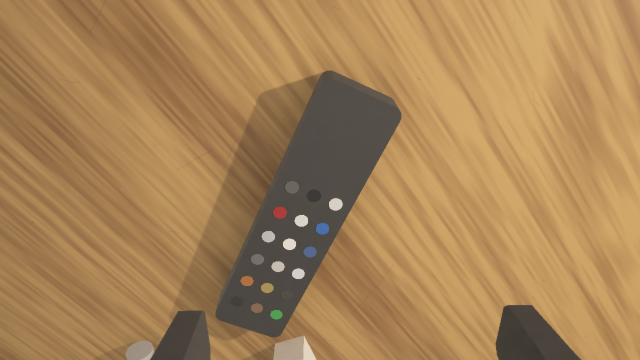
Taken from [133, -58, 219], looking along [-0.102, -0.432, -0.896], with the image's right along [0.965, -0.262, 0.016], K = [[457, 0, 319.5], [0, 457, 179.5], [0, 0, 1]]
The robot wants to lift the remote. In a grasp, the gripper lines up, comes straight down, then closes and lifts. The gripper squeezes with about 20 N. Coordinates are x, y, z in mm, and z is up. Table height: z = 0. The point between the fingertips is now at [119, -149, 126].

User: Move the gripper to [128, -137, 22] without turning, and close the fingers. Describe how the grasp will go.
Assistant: The fingers miss it, and close on air.
